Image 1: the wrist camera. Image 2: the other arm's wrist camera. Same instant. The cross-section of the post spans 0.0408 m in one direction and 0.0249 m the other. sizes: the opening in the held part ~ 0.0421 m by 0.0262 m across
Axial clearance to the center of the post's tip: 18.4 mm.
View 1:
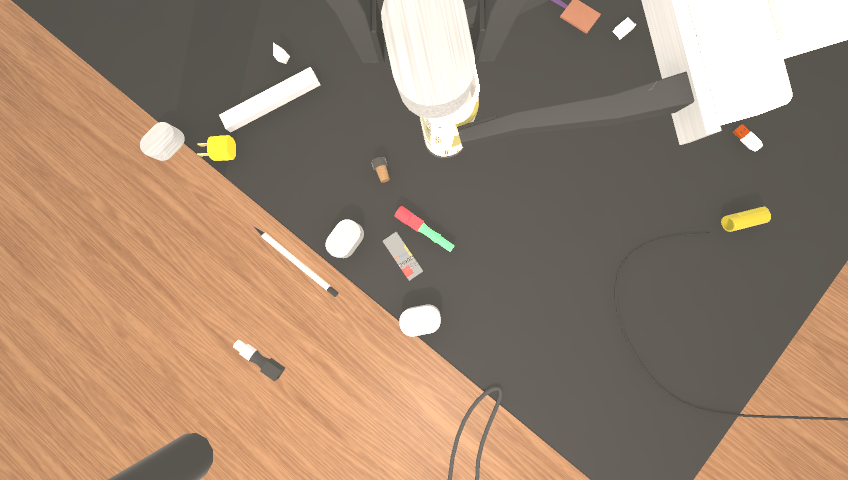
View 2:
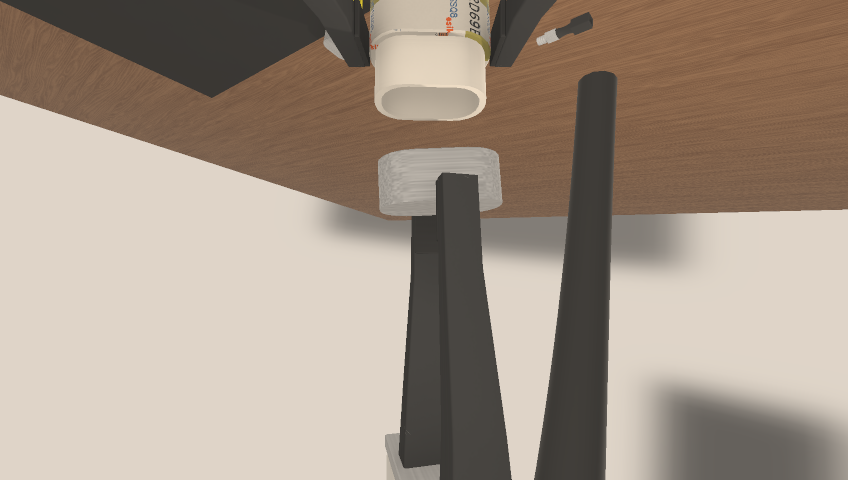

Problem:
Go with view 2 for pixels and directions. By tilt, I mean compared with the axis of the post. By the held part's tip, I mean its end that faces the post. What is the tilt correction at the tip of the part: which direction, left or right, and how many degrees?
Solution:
Right, 2.8°

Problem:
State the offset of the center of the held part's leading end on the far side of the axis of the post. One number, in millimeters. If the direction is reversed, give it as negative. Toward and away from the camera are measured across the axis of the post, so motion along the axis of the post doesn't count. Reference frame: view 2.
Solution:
9.8

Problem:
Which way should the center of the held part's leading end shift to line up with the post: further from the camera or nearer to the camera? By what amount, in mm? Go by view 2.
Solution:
Nearer, 9.8 mm

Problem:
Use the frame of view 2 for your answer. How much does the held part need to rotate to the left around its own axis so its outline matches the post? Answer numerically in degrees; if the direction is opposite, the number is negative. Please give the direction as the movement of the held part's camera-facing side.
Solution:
0.3

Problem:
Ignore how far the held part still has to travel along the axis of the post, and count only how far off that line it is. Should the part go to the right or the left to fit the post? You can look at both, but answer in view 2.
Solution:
It should go to the left.

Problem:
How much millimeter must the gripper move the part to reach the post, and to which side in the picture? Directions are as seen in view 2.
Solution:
2.7 mm to the left

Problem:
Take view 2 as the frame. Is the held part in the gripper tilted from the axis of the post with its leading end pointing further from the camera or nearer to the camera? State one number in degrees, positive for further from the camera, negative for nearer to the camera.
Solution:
-2.9

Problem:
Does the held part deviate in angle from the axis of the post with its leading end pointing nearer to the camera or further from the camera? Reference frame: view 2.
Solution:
Nearer

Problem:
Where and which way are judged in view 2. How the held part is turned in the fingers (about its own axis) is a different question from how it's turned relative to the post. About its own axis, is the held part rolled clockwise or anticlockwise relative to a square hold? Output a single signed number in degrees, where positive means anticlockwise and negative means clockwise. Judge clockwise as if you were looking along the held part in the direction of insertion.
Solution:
11.4
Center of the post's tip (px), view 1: [448, 69]
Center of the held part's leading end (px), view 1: [430, 61]
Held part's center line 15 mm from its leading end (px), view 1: [428, 44]
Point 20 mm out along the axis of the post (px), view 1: [451, 46]
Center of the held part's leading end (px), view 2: [437, 161]
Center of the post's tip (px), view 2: [430, 104]
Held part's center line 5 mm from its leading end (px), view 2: [438, 174]
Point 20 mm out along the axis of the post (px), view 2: [430, 155]
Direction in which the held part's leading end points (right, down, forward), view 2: [-0.06, -0.99, 0.11]
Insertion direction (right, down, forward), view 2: [-0.01, -0.99, 0.16]
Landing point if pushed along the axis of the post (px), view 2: [437, 117]
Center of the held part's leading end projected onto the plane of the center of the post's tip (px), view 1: [430, 80]

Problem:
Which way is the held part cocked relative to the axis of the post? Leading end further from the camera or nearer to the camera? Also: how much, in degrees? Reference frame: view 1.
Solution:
Further, 3.6°
